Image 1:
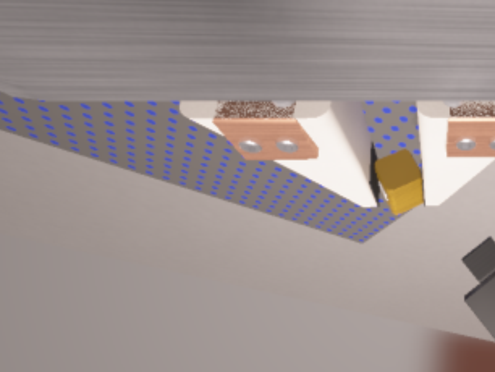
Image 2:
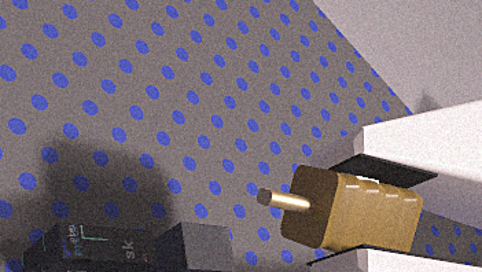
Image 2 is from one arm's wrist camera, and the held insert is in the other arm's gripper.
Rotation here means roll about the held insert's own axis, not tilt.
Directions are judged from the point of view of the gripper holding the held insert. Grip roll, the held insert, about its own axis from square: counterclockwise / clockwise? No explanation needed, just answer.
Counterclockwise
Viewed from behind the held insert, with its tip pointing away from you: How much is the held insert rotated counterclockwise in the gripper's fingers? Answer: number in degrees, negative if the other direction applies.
25.6
